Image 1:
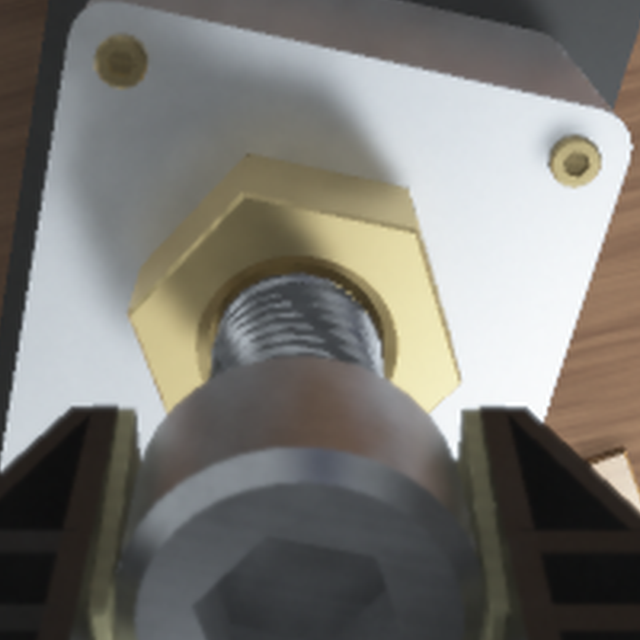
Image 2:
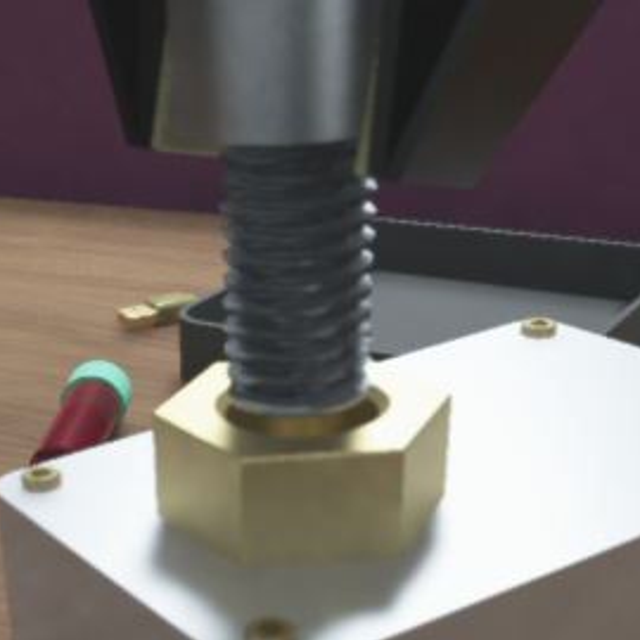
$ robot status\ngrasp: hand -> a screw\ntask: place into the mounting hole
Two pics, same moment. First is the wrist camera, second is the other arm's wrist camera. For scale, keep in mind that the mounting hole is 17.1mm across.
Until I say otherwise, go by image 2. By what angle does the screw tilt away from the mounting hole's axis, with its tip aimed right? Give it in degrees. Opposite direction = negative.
1

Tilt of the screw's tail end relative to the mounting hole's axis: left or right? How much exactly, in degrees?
Left, 1°

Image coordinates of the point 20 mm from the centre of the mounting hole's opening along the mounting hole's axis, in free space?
(303, 222)

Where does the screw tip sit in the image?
(296, 393)

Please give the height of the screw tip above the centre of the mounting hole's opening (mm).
1.4 mm

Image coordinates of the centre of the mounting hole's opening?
(301, 402)

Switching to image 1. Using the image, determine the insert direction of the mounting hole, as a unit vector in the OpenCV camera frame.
[0.00, -0.40, 0.92]

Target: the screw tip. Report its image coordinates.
(296, 347)

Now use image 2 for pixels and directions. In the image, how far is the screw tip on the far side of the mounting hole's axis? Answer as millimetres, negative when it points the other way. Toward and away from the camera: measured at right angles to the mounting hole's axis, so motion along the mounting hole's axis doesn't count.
-0.7

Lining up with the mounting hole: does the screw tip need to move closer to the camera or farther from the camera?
Farther

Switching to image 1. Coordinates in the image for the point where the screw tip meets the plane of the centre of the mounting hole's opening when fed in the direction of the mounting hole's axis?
(296, 341)

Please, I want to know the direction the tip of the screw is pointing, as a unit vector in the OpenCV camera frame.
[-0.01, -0.39, 0.92]

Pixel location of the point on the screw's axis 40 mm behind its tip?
(299, 584)

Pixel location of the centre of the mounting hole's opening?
(296, 350)

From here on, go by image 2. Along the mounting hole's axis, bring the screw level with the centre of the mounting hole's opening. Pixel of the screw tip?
(296, 404)

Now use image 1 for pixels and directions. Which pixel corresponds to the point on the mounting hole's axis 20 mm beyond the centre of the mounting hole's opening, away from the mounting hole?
(296, 450)
